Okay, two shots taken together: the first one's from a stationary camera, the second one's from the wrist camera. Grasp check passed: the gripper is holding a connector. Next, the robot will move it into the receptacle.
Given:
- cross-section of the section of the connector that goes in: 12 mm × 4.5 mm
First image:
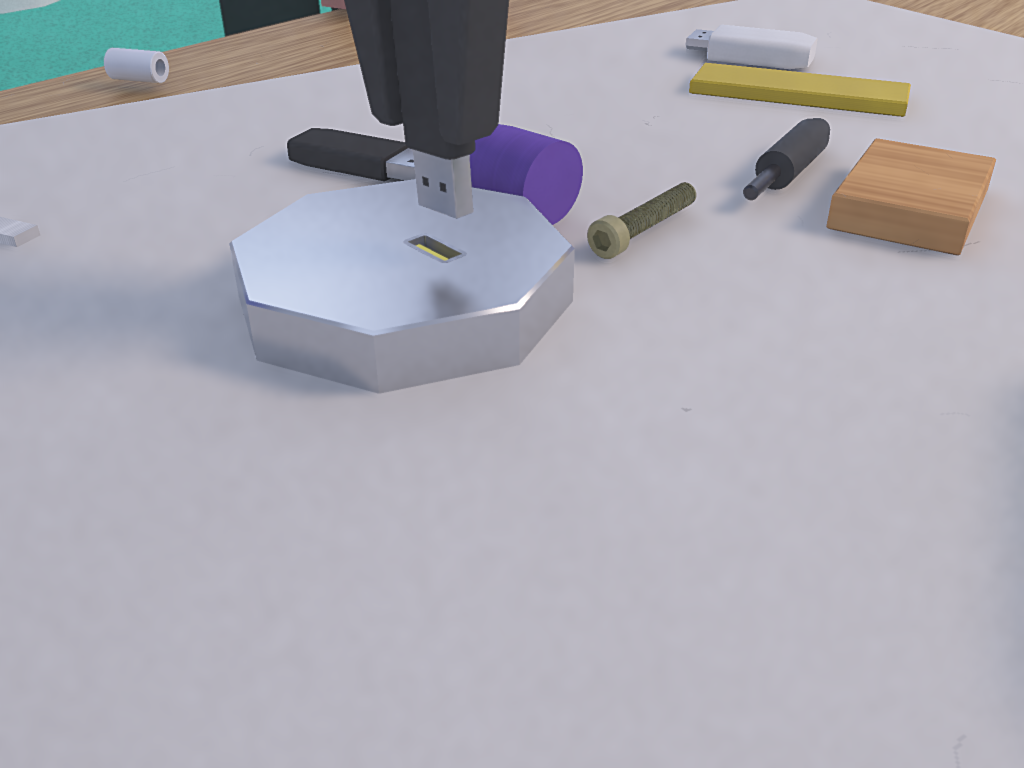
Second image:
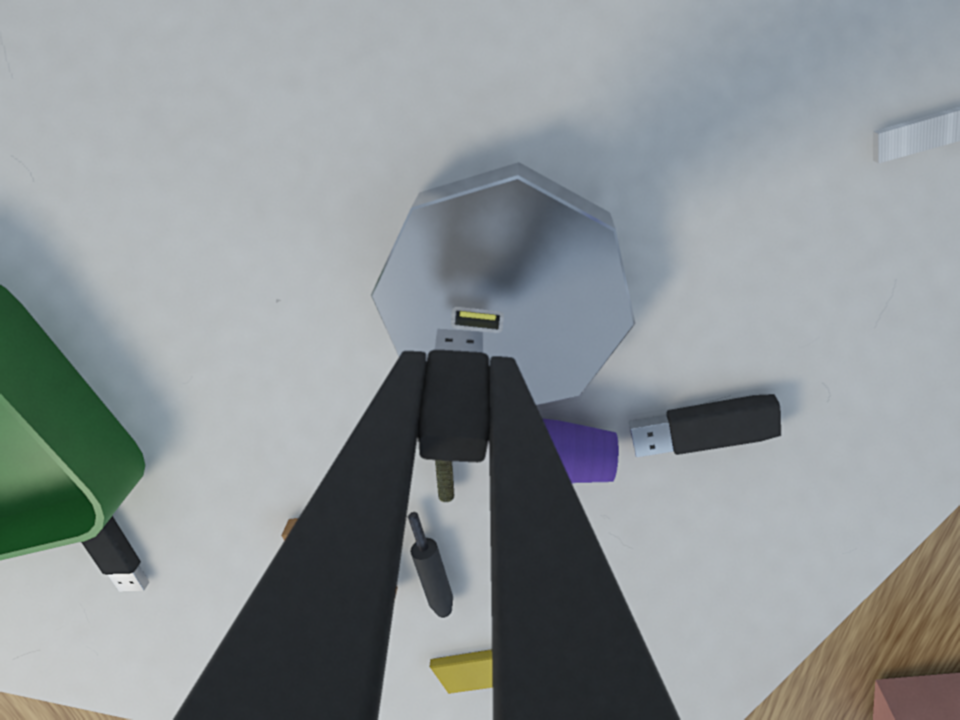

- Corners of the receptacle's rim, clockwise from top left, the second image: [455, 309], [500, 314], [498, 329], [454, 325]
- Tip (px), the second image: [459, 337]
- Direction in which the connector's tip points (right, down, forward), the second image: [0.01, -0.54, 0.84]
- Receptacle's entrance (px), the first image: [434, 247]
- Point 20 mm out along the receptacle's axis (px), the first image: [429, 153]
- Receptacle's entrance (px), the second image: [477, 320]
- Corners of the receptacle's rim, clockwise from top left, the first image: [407, 241], [425, 235], [462, 253], [444, 261]
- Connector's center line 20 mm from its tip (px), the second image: [457, 380]

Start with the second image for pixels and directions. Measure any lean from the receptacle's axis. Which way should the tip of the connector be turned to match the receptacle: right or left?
Right

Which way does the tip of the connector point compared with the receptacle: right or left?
Left
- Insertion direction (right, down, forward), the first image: [0.00, 0.83, 0.55]
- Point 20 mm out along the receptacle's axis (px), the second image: [471, 358]

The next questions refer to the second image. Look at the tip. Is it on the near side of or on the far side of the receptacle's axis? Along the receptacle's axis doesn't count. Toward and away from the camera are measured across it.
Far side

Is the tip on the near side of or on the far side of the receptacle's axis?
Far side

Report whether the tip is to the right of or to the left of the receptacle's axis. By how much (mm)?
Left, 3.8 mm
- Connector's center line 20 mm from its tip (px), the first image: [436, 107]
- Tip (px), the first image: [445, 209]
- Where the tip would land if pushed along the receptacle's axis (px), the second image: [463, 319]
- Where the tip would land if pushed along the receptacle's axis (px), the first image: [447, 253]

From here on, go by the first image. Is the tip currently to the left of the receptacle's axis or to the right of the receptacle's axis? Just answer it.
Right

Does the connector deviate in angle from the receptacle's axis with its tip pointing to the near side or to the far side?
Near side
